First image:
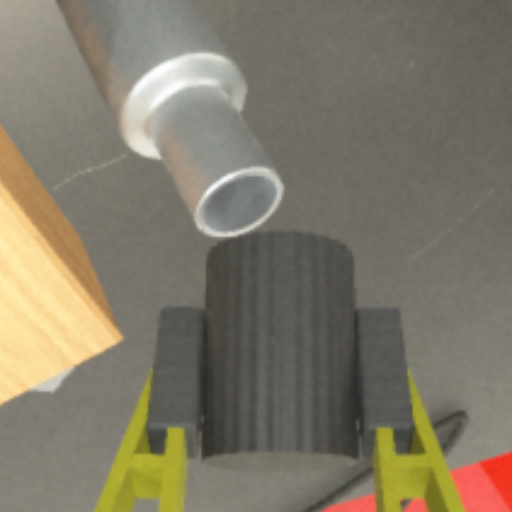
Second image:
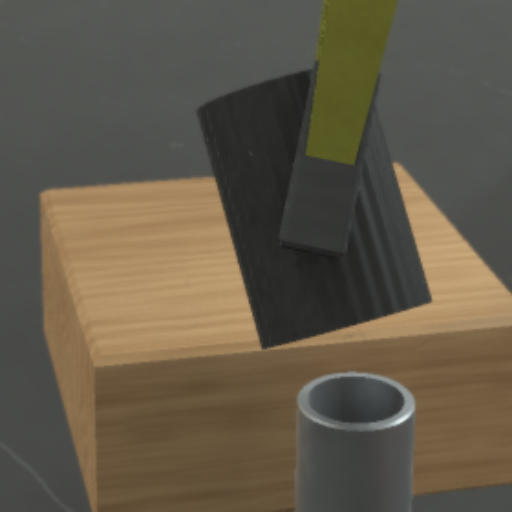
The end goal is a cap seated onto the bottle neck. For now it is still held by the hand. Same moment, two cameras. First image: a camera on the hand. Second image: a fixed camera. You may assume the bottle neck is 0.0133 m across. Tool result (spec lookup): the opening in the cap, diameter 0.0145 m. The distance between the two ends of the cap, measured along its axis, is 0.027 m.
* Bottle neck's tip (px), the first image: [240, 204]
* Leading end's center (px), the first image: [280, 258]
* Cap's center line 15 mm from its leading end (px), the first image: [280, 367]
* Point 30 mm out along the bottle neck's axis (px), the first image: [343, 377]
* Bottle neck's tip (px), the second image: [356, 399]
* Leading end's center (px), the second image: [347, 325]
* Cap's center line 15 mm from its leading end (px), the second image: [310, 193]
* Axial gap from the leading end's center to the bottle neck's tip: 10 mm
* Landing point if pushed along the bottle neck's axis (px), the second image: [345, 404]
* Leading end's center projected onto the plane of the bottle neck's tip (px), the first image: [249, 207]

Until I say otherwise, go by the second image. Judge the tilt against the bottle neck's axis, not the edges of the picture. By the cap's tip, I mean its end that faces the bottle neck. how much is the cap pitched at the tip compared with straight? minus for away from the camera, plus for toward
+24.8°

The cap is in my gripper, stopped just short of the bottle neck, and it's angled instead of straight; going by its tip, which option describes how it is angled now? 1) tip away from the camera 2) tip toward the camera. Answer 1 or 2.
2

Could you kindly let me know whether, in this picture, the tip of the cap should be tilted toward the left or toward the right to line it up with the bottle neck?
The tip should be tilted toward the left.

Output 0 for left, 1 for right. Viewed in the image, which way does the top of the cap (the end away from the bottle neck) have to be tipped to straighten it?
1

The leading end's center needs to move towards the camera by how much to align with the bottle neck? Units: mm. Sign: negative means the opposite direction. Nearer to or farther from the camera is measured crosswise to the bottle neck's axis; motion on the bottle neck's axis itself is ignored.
-1

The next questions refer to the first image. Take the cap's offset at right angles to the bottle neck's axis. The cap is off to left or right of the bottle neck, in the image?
Right

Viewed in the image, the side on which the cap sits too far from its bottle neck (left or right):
Right
